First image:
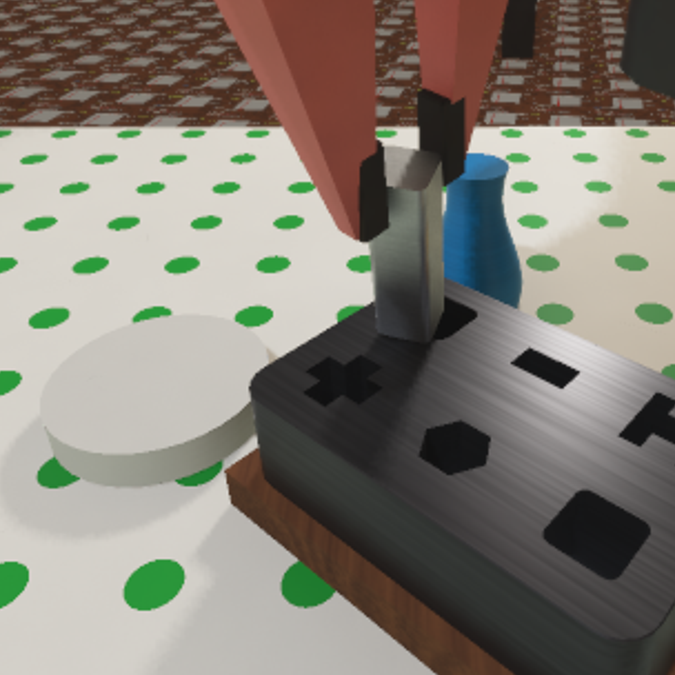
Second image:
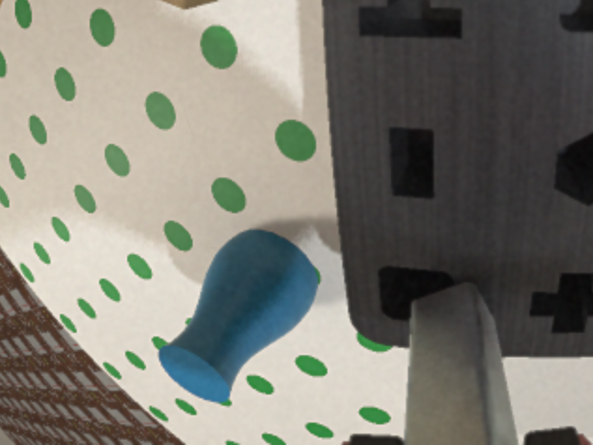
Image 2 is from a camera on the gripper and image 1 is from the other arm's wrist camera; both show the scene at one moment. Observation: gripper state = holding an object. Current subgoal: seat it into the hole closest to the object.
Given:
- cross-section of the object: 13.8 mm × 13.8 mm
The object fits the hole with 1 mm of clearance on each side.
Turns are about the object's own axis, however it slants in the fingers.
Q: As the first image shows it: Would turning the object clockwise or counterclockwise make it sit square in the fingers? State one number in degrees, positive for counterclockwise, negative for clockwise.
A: -24
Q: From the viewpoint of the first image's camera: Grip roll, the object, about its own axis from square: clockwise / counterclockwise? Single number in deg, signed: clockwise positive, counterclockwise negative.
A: -24
